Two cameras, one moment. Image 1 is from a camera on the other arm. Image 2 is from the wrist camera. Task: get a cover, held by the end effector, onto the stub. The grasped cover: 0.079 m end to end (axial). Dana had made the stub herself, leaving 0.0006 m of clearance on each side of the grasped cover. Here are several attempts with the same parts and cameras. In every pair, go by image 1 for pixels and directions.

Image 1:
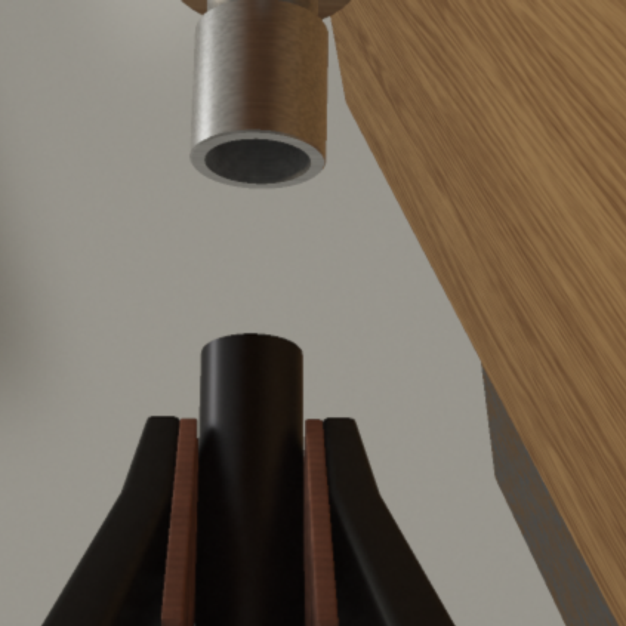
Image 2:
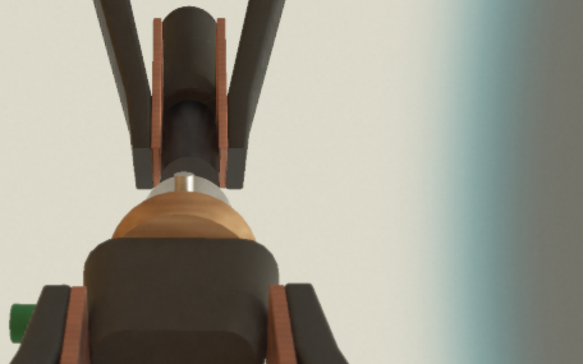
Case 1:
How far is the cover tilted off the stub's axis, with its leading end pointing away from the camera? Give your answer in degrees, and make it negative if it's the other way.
8

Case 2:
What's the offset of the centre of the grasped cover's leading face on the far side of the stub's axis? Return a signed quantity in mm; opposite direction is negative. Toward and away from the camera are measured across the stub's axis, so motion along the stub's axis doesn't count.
-4.1
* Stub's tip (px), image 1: (251, 354)
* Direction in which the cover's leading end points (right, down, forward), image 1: [-0.03, 0.98, -0.20]

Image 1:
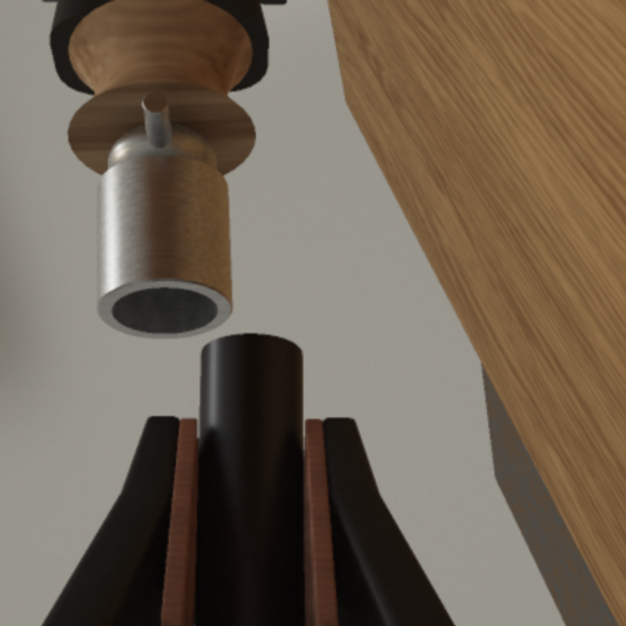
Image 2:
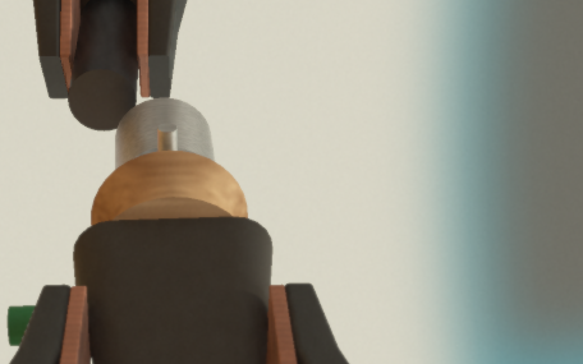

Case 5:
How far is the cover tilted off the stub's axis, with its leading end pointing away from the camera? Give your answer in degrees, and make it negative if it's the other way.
0

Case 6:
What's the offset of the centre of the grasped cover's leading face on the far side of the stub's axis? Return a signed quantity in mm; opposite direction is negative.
5.1
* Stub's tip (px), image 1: (251, 354)
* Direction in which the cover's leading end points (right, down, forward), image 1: [0.04, 0.94, -0.34]
